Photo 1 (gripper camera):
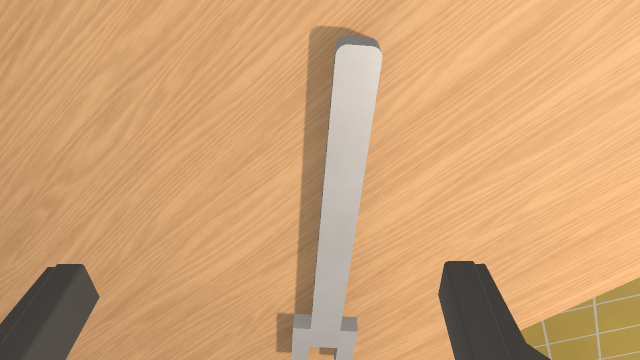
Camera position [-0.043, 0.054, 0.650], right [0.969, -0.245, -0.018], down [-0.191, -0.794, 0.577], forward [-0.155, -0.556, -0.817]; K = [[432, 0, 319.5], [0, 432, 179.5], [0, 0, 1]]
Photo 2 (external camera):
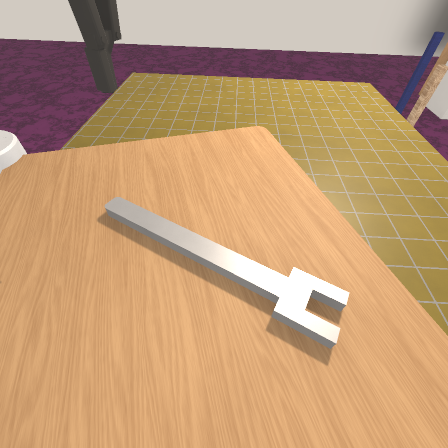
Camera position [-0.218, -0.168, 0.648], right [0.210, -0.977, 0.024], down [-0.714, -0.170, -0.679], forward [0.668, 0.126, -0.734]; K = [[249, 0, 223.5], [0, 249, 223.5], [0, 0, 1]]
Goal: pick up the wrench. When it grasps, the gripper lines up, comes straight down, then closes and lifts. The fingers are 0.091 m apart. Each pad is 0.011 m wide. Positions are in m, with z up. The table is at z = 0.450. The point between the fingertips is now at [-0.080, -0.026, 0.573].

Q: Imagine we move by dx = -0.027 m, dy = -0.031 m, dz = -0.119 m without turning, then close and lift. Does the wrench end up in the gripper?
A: No
